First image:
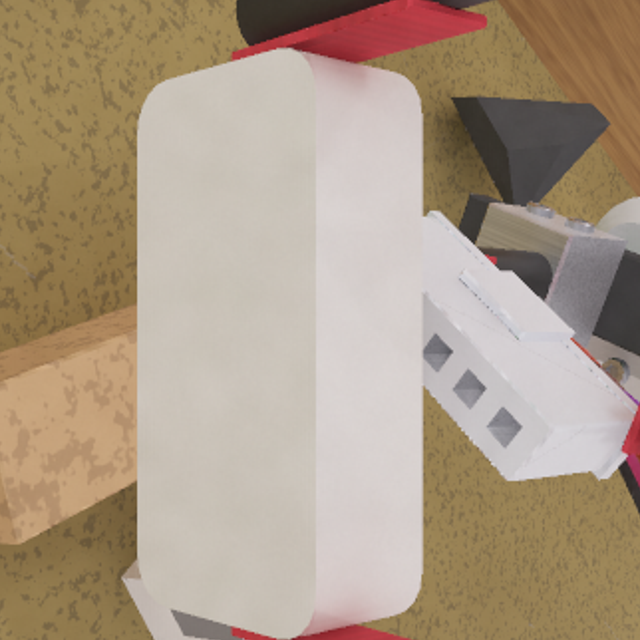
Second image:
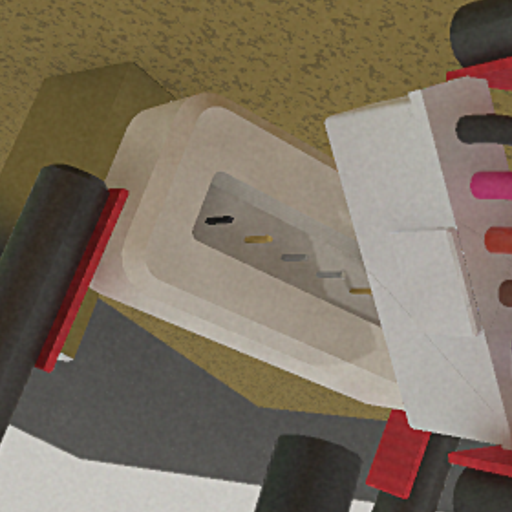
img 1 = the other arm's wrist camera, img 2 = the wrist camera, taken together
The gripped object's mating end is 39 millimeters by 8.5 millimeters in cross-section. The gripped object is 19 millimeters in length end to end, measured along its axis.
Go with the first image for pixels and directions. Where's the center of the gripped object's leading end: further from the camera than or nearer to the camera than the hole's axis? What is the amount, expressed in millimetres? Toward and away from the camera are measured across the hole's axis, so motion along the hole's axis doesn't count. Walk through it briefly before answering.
The first image: leading end at [420, 335], hole at [339, 332]
The second image: leading end at [394, 267], hole at [331, 266]
Let g be the gap along the axis, d the offset away from the first image's camera, and s the offset downward in the first image
s ≈ 0.3 mm
In the first image it looks 9.2 mm out along the axis: 0.68 g - 0.74 d = 9.2
In the second image it looks 0.2 mm across the axis (down is positive): -0.92 d + 0.38 s = 0.2
Solving: g = 13.4 mm, d = -0.1 mm
Answer: Nearer, 0.1 mm
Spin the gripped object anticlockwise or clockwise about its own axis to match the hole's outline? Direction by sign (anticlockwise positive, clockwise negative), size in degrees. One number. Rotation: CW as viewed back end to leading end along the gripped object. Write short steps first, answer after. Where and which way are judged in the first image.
Across its leading end, its midline runs from [401, 363] to [440, 307]
Matched to the hole, that would run from [391, 335] to [450, 335]
So it's rolled about 49° clockwise
Answer: 49
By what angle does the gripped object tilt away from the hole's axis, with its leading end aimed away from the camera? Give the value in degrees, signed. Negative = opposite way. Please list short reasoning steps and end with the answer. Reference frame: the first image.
Leading end at [420, 335]
10 mm back along its center line: [473, 336]
If it were straight, that would be at [473, 336]
The difference has a component of 0.0 px nearer to the camera
At about 6.91 px/mm, that's 0.0 / 6.91 = 0.0 mm
Its back end leans asin(0.0 / 10) = 0° that way
Answer: 0
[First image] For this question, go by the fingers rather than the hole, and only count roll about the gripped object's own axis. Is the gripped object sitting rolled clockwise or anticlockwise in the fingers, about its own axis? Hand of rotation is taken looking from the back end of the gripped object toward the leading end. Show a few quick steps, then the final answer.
Across its leading end, its midline runs from [401, 363] to [440, 307]
Square in the fingers, that would run from [409, 369] to [432, 301]
So it's rolled about 18° anticlockwise
Answer: Anticlockwise
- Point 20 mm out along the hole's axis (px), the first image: [454, 333]
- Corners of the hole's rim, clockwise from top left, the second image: [216, 168], [451, 290], [431, 351], [189, 237]
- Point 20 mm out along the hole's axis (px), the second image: [425, 265]
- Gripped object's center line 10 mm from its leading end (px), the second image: [446, 266]
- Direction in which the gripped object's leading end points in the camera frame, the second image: [-0.62, 0.01, 0.79]
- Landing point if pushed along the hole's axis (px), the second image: [333, 267]
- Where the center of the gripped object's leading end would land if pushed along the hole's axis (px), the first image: [340, 335]
